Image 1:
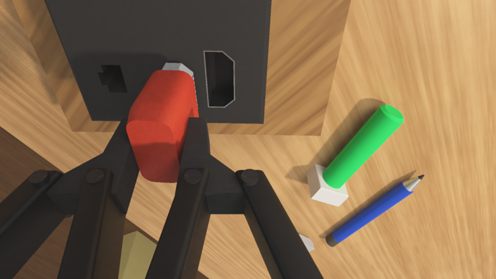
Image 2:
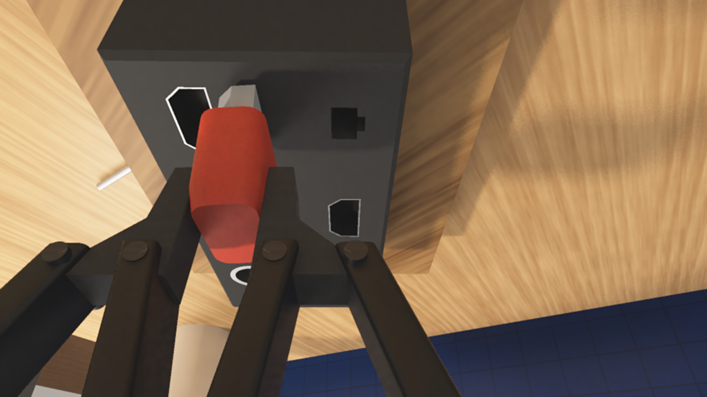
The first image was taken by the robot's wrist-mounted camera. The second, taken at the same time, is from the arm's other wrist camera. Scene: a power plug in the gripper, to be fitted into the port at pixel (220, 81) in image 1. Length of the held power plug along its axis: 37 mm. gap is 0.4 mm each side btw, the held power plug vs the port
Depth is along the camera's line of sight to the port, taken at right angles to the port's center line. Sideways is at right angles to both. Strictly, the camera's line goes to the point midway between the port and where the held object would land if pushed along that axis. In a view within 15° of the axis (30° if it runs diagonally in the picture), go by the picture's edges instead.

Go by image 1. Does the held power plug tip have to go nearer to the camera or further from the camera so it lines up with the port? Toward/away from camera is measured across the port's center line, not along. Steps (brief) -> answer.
Image 1: tip at (183, 90), port at (220, 81)
Image 2: tip at (245, 119), port at (196, 122)
Let g be the gap along the axis, d the offset away from image 1's camera, and s the offset to the right in image 1
s ≈ -13.1 mm
In image 1 it looks 5.8 mm out along the axis: 0.52 g + 0.85 d + 0.09 s = 5.8
In image 2 it looks -4.8 mm out along the axis: 0.74 g - 0.66 d + 0.12 s = -4.8
Solving: g = 1.9 mm, d = 7.0 mm
Answer: nearer

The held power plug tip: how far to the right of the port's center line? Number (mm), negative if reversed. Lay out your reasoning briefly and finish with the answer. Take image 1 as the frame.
Tip at (183, 90), port at (220, 81)
Gap along the axis ≈ 1.9 mm
Pushed straight in, it lands at (184, 87)
Its miss has a component of 33.8 px to the left
Scale that way ≈ 2.57 px/mm
Offset = 33.8 / 2.57 = 13.2 mm
Answer: -13.2

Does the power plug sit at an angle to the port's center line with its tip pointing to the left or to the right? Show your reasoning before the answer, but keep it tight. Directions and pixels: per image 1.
Tip at (183, 90)
30 mm back along its center line: (161, 139)
If it were straight, that would be at (168, 140)
The difference has a component of 6.7 px to the left
At about 3.2 px/mm, that's 6.7 / 3.2 = 2.1 mm
Its back end leans asin(2.1 / 30) = 4° that way, so its tip points to the right
Answer: right

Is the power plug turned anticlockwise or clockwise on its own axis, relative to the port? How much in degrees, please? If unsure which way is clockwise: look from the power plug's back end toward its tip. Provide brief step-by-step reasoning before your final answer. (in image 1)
Across its tip, its midline runs from (171, 90) to (195, 90)
Matched to the port, that would run from (171, 89) to (195, 91)
So it's rolled about 1° anticlockwise
Answer: anticlockwise, 1 degree

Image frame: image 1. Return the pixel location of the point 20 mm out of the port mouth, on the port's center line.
(216, 111)

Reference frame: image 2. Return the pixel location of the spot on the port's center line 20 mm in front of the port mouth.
(180, 178)

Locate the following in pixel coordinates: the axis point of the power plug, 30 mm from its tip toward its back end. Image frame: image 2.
(236, 211)

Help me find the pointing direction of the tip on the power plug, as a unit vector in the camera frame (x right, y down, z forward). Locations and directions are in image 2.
[-0.07, -0.82, 0.57]

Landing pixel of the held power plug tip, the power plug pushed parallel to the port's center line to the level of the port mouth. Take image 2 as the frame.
(246, 114)

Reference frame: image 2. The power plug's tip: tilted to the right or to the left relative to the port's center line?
left

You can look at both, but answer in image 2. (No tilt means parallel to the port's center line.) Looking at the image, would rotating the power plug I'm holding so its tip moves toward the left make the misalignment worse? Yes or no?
Yes
